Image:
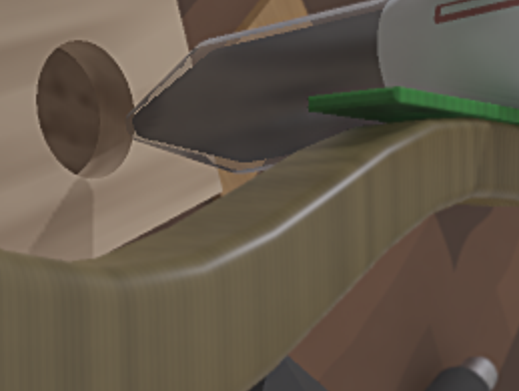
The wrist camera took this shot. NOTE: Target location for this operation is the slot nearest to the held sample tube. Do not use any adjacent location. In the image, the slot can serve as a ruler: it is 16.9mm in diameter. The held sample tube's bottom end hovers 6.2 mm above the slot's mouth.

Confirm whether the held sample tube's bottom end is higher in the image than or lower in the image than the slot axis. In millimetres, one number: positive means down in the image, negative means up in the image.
2
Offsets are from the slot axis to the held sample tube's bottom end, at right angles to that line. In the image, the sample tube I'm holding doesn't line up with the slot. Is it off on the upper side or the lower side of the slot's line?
lower
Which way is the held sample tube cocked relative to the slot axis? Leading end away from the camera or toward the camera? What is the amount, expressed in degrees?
Away, 7 deg
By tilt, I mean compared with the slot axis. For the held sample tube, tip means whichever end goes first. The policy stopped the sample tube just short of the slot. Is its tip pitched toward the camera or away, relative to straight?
Its tip is pitched away from the camera.
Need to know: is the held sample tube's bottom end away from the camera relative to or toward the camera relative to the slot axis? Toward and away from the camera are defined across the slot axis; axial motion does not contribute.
Away
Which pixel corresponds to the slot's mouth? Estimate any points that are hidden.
(88, 110)
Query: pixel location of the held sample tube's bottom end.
(138, 126)
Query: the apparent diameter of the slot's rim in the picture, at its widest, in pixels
140 px
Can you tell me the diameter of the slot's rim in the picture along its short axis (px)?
96 px
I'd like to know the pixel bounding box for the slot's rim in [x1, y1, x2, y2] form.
[36, 40, 134, 178]
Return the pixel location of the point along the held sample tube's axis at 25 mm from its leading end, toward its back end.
(304, 90)
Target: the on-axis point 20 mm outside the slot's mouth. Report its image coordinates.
(232, 100)
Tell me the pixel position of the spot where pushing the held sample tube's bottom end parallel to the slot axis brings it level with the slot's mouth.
(94, 128)
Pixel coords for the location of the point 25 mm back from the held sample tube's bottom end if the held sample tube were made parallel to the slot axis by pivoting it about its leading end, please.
(322, 114)
